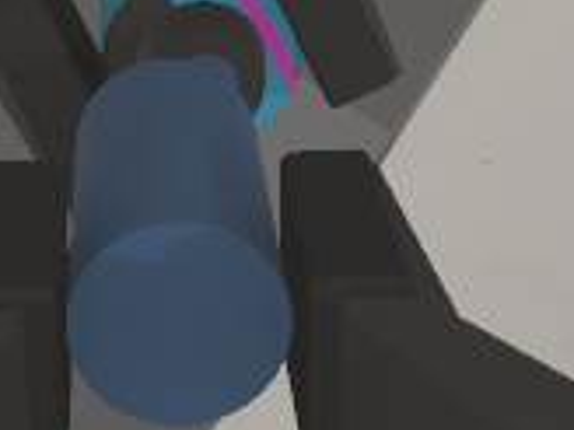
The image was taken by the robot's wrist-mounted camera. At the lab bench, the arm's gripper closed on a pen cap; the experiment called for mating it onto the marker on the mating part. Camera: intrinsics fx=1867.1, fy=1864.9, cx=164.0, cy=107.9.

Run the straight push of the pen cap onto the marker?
No. Tilt the pen cap's back end 2.4° further from the camera, pivoting on its leading end. Move the pen cap 4.9 mm to the right and 1.5 mm nearer to the camera. Then push it straight on.
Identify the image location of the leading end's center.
(166, 143)
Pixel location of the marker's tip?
(208, 101)
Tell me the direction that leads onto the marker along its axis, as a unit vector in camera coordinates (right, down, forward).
[-0.04, -0.37, 0.93]
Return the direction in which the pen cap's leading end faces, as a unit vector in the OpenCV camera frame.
[-0.02, -0.34, 0.94]
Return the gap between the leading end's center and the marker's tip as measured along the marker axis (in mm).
5.9
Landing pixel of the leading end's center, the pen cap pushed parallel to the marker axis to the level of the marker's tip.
(164, 121)
